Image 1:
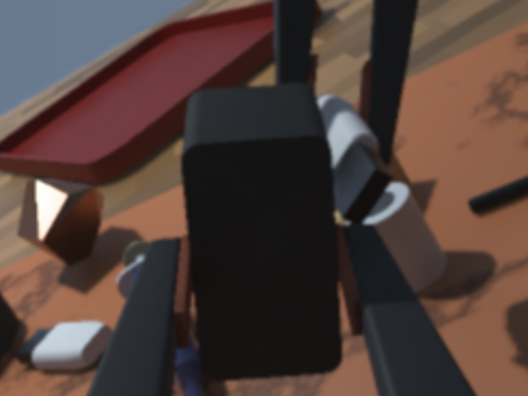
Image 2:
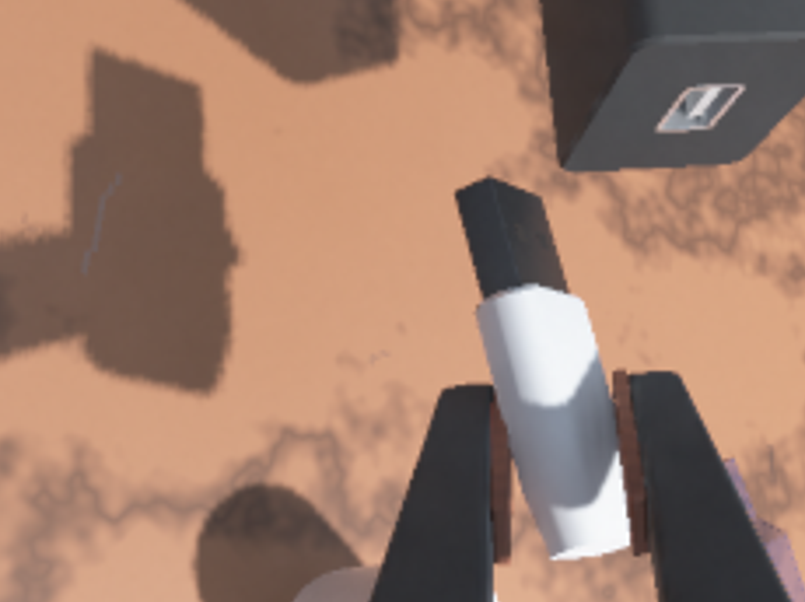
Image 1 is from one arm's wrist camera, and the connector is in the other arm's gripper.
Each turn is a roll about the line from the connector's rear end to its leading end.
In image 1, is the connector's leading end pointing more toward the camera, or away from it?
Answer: Toward
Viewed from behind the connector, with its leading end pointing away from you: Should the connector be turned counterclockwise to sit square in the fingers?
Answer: No
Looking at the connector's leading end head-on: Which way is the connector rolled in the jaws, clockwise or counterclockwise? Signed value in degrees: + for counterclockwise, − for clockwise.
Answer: -25.0
